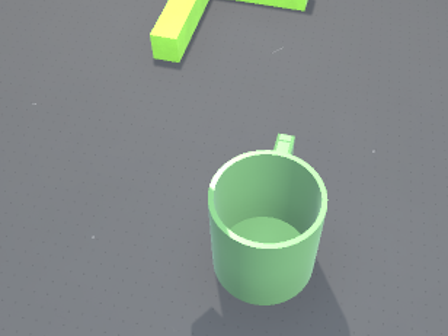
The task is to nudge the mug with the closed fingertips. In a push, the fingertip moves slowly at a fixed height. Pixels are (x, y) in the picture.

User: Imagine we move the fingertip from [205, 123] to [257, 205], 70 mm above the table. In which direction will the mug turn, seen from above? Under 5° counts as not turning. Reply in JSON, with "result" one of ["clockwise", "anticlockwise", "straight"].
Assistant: {"result": "anticlockwise"}
